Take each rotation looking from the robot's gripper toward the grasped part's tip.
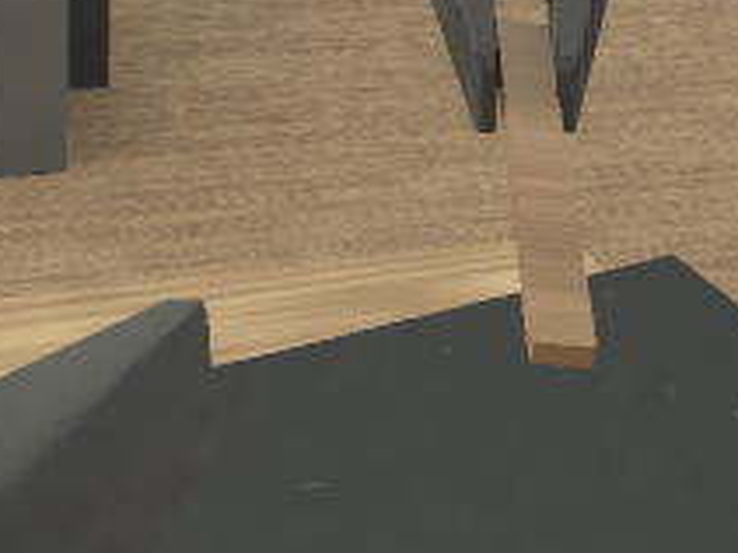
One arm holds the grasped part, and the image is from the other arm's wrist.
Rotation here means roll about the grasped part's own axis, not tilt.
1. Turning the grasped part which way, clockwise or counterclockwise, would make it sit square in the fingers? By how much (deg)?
Clockwise, 9 degrees

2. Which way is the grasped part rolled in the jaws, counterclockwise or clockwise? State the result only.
Counterclockwise
